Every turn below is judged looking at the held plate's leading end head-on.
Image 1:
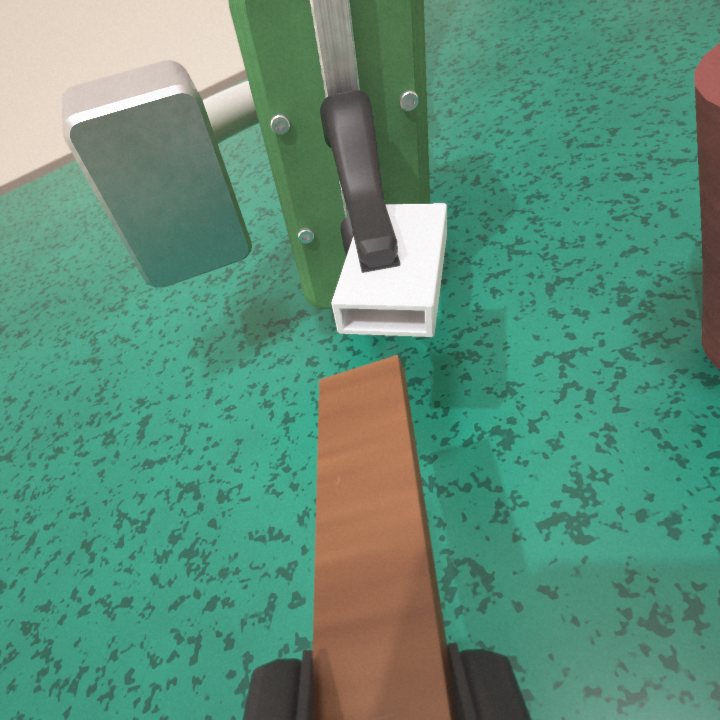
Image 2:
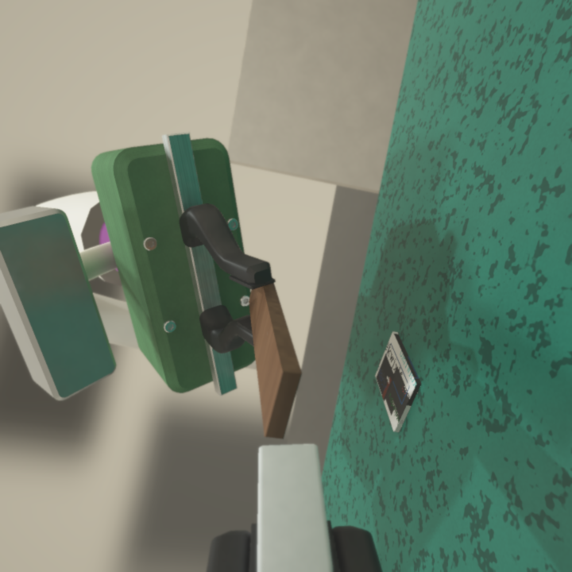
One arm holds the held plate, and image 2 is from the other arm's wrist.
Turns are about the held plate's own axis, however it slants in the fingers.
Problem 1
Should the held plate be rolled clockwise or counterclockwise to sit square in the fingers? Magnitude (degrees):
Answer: 21° counterclockwise
